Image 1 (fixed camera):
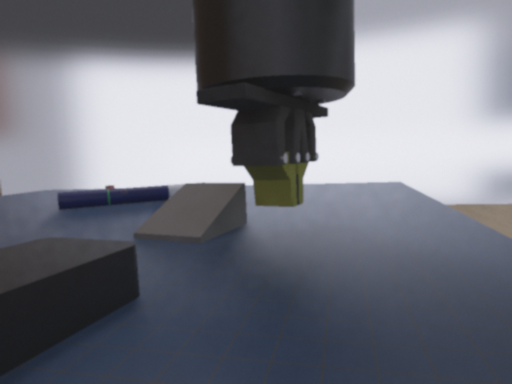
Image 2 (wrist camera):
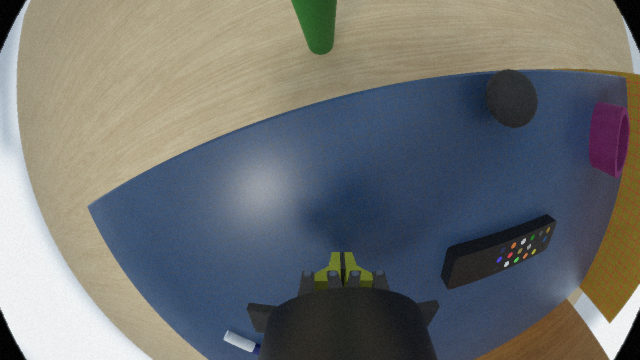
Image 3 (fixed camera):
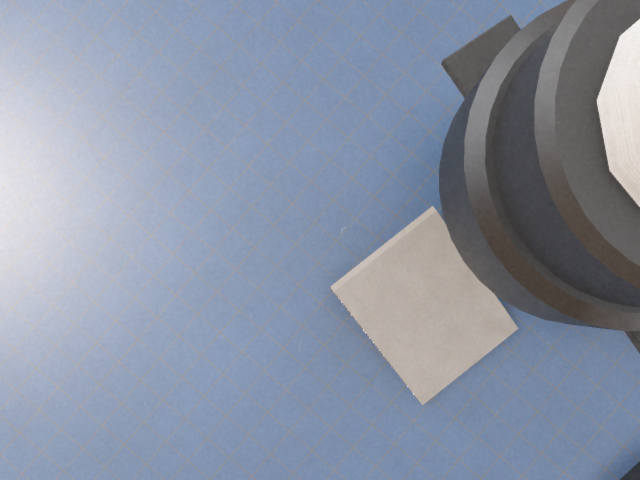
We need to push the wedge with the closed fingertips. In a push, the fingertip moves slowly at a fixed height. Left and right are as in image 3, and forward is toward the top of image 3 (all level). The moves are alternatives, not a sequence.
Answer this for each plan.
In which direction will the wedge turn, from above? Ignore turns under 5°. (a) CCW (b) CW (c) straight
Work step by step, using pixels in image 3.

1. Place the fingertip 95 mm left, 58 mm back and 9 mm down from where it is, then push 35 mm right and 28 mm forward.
Center of mass: [413, 292]
Path: [259, 370] to [360, 290]
Looking along the push, its line passes 12 mm left of the center of mass.
Pushing on the left turns it clockwise.
Answer: b

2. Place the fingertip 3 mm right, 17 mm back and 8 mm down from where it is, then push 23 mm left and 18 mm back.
Center of mass: [413, 292]
Path: [540, 253] to [475, 304]
Looking along the push, its line passes 17 mm left of the center of mass.
Pushing on the left turns it clockwise.
Answer: b

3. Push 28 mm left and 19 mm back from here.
Center of mass: [413, 292]
Path: [535, 201] to [452, 257]
Looking along the push, its line passes 3 mm right of the center of mass.
That leaves almost no lever to turn it.
Answer: c

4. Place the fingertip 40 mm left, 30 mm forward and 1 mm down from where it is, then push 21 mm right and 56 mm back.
Center of mass: [413, 292]
Path: [417, 115] to [479, 276]
Looking along the push, its line passes 22 mm left of the center of mass.
Pushing on the left turns it clockwise.
Answer: b

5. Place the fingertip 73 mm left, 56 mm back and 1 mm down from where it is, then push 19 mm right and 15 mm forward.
Center of mass: [413, 292]
Path: [321, 365] to [377, 320]
The line of the push goes through the center of mass.
That leaves almost no lever to turn it.
Answer: c

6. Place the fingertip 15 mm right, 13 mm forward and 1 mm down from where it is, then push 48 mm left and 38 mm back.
Center of mass: [413, 292]
Path: [576, 162] to [437, 272]
The line of the push goes through the center of mass.
That leaves almost no lever to turn it.
Answer: c
